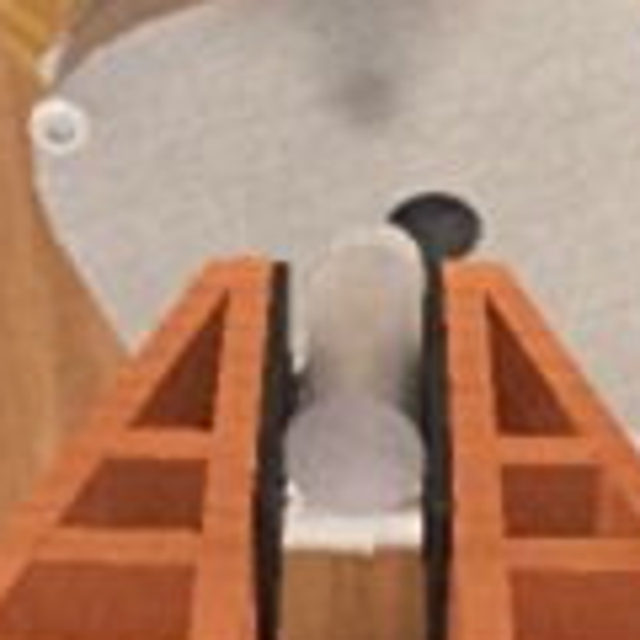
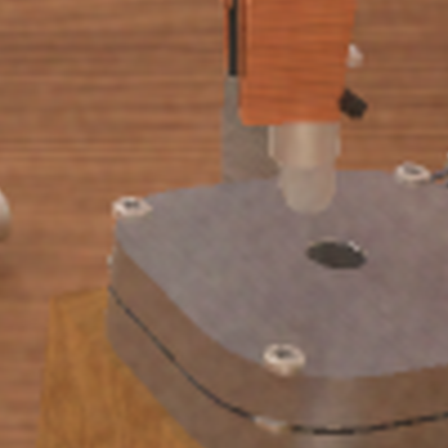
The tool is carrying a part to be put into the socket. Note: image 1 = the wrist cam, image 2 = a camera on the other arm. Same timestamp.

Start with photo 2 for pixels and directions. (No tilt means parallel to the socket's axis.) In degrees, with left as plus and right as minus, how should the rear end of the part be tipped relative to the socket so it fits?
-12°

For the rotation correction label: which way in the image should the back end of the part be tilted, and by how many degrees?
Right, 12°

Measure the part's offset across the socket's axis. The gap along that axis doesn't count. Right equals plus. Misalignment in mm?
-4 mm

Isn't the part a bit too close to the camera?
Yes

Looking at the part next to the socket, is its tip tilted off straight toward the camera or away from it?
Its tip is tilted off away from the camera.

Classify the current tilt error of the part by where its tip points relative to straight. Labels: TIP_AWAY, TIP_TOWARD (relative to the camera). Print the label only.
TIP_AWAY
